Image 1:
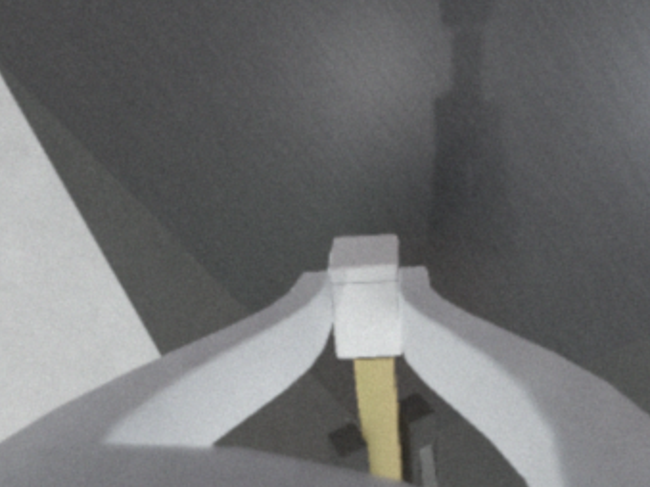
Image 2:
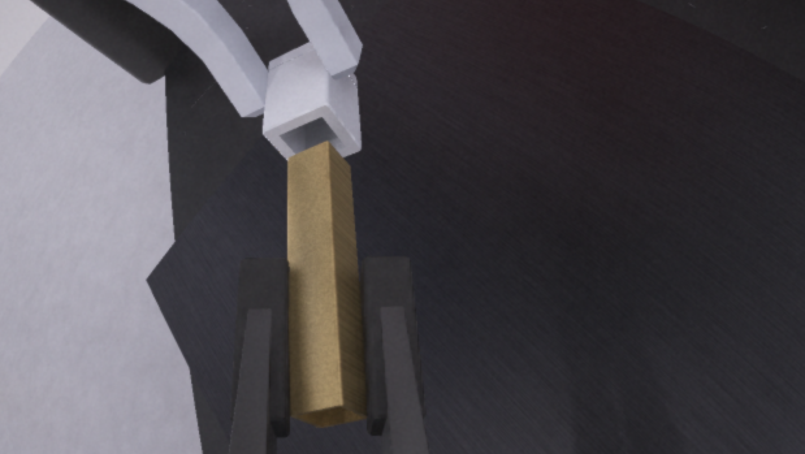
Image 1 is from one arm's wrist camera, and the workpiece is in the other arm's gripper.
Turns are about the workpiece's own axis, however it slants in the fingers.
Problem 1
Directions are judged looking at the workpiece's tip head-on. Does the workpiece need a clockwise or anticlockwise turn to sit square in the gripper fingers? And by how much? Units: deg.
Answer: Anticlockwise, 30.2 degrees

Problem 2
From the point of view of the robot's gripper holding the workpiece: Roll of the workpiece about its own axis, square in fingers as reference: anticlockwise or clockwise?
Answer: Anticlockwise
